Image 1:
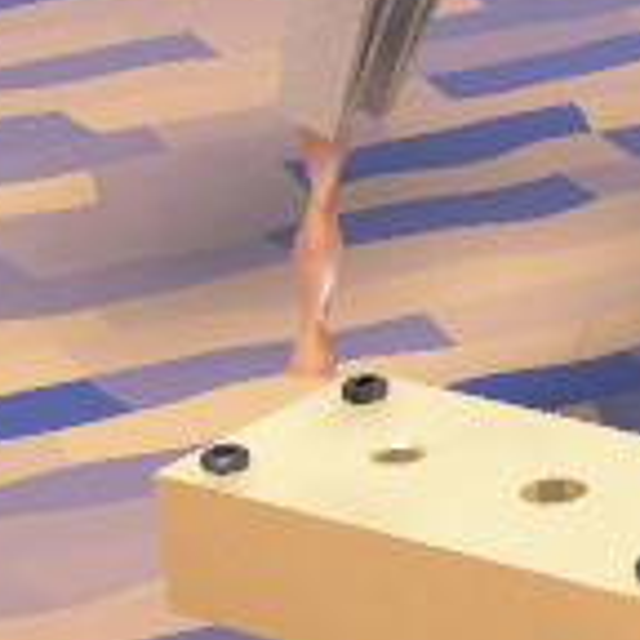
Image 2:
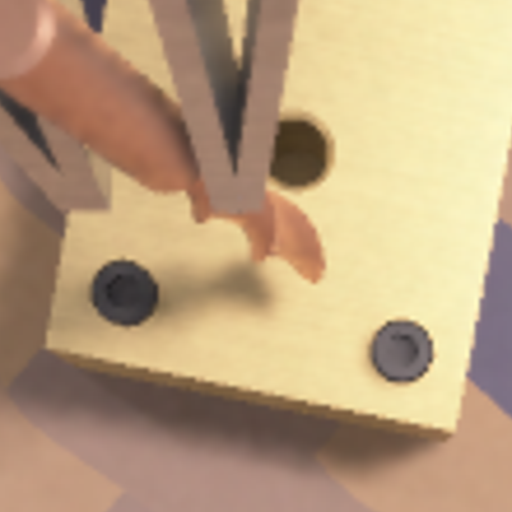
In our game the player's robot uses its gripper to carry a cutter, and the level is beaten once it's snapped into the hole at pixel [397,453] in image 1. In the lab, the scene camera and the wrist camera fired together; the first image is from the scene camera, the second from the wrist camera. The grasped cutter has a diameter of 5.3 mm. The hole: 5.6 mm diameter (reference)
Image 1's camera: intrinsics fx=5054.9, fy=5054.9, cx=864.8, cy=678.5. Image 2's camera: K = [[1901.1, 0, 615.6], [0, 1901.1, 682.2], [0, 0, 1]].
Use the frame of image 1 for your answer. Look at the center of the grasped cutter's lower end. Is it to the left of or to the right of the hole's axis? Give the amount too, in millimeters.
left, 8.4 mm

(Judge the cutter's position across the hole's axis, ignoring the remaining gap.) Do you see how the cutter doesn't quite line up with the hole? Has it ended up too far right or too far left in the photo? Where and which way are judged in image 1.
It's ended up too far left.

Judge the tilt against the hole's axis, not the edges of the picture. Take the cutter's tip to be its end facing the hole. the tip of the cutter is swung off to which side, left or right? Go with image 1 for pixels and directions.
left

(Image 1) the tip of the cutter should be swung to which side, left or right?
right

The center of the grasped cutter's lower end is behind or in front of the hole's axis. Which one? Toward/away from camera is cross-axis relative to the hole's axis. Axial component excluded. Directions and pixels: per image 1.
behind

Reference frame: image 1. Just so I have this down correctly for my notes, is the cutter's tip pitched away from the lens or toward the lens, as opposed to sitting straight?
Toward
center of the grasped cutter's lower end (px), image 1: [310, 377]
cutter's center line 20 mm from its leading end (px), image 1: [322, 191]
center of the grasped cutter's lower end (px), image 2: [301, 254]
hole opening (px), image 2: [294, 150]
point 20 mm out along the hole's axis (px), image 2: [284, 93]
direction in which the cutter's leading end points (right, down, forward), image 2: [0.10, -0.02, 0.99]
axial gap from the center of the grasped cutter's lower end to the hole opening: 7.9 mm
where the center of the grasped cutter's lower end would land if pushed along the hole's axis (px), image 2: [304, 268]
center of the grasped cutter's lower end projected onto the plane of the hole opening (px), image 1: [317, 445]
